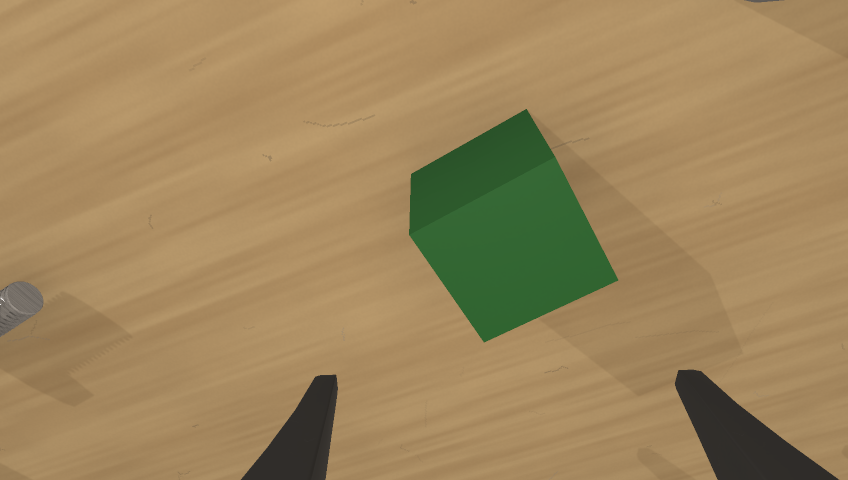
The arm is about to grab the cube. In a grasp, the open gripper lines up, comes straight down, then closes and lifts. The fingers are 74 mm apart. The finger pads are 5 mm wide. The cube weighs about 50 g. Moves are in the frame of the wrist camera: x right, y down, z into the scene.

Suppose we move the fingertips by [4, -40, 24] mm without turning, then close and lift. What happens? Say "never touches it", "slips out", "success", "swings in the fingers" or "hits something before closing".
success
